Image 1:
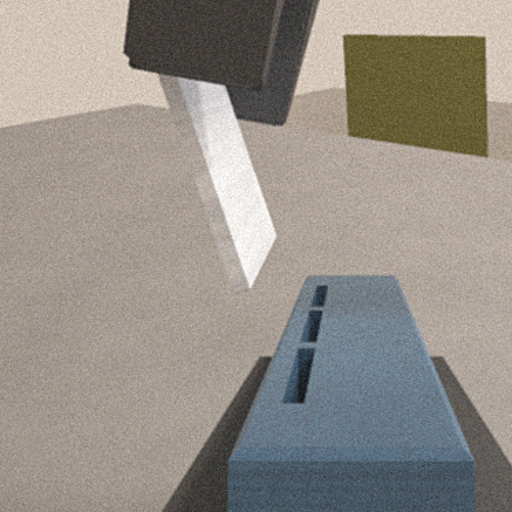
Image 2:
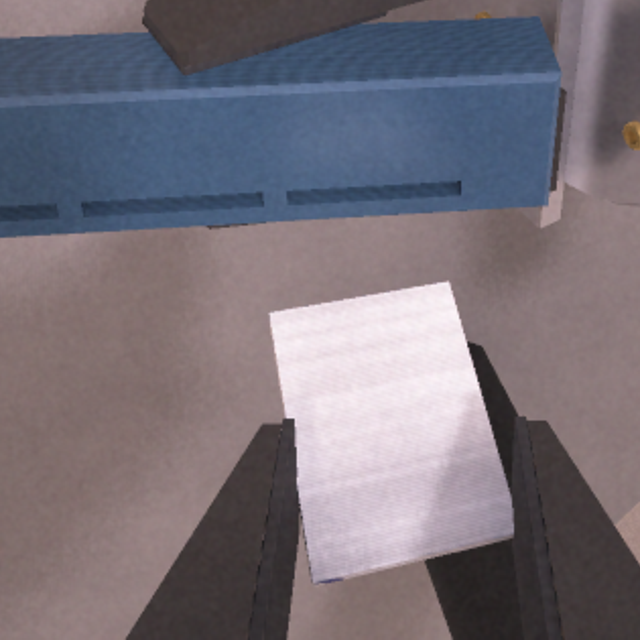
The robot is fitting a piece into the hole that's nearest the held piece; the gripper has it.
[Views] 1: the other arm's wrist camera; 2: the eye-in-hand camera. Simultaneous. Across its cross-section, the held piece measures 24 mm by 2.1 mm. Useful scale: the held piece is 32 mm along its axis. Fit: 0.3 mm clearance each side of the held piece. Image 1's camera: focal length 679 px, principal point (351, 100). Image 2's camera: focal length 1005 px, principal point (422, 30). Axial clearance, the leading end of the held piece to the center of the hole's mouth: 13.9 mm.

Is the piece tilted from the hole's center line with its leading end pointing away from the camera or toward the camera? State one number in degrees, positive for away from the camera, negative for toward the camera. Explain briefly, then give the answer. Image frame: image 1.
If it were straight, the piece would be seen about 83° from end-on
It's seen about 77° from end-on
Its tail end leans 83 - 77 = 6° toward the camera, so its leading end points away from the camera
So: 6
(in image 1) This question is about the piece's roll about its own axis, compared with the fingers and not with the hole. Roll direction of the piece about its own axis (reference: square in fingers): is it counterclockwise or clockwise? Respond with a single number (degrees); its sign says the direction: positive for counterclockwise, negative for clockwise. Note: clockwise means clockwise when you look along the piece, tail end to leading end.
-6
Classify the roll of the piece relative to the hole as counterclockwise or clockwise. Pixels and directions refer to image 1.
Clockwise
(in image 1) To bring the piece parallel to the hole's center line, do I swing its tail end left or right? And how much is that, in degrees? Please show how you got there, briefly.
Leading end at (258, 262)
20 mm back along its center line: (211, 126)
If it were straight, that would be at (260, 118)
The difference has a component of 47.8 px left
At about 7.25 px/mm, that's 47.8 / 7.25 = 6.6 mm
Its tail end leans asin(6.6 / 20) = 19° that way, so its leading end points right
So: Right, 19 deg
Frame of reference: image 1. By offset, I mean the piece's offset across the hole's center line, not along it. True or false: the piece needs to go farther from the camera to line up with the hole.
False
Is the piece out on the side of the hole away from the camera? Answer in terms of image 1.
Yes
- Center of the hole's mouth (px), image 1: (300, 372)
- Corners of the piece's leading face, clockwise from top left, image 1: (264, 241), (276, 237), (250, 289), (234, 294)
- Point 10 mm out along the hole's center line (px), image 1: (301, 294)
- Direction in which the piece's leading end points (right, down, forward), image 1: [0.32, 0.95, 0.05]
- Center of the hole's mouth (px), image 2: (374, 193)
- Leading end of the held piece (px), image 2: (360, 299)
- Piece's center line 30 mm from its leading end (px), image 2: (414, 540)
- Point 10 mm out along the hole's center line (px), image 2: (379, 242)
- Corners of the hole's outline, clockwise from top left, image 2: (286, 190), (461, 181), (460, 195), (287, 205)
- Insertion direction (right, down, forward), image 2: [-0.10, -0.51, 0.86]
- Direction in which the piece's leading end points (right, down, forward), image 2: [-0.24, -0.74, 0.63]
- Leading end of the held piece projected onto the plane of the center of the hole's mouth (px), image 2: (355, 228)
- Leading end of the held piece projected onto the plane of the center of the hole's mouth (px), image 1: (256, 365)
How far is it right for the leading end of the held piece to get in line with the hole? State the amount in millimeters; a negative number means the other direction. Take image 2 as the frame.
3.1
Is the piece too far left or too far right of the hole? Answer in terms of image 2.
left
